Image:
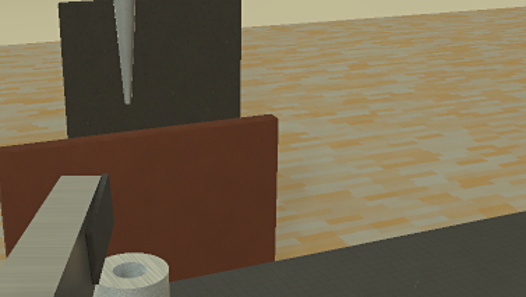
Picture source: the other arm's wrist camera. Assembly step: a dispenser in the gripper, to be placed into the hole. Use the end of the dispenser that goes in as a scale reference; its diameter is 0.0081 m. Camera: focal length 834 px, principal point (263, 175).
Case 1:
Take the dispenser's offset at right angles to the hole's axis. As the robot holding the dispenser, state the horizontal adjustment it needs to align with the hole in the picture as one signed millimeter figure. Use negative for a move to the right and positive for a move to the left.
+1.4 mm
